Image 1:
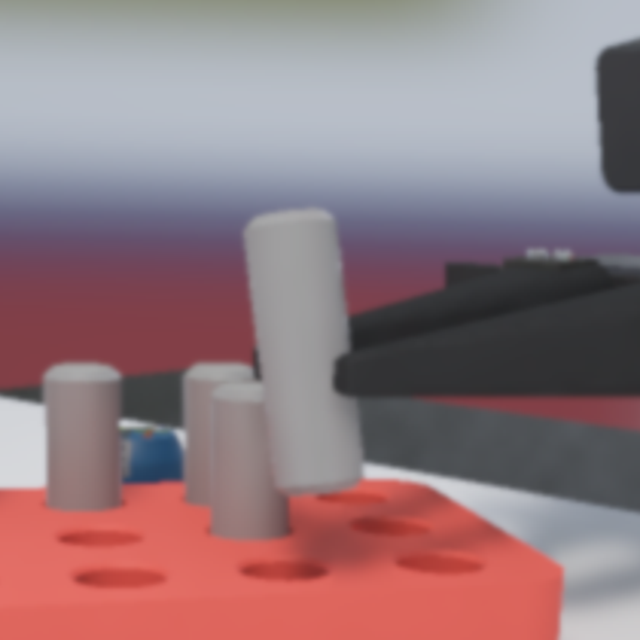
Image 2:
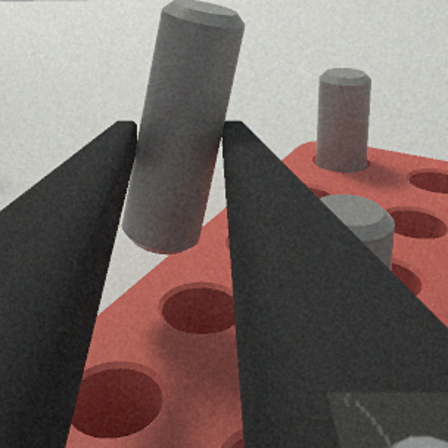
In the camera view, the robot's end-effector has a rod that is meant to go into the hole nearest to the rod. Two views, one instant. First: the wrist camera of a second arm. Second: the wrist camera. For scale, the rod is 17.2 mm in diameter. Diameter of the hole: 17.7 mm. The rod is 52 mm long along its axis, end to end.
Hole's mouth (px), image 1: (284, 568)
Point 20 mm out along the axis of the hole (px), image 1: (286, 467)
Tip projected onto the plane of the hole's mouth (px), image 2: (160, 307)
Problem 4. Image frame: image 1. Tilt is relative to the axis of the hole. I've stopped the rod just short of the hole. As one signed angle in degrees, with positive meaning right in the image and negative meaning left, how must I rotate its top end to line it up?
8°
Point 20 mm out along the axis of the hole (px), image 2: (201, 224)
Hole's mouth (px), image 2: (201, 306)
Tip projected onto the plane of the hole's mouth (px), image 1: (318, 577)
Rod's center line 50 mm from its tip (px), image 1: (289, 223)
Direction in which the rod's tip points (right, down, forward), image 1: [0.12, 0.99, 0.12]
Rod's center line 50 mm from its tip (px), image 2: (204, 14)
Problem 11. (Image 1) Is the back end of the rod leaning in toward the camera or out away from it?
away
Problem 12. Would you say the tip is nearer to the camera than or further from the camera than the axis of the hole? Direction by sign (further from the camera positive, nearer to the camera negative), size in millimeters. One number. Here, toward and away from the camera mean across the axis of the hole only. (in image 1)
-6.3
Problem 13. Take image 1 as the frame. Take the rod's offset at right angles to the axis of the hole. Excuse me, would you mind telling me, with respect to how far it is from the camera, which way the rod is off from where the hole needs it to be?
Too near the camera
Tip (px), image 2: (159, 238)
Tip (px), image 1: (321, 491)
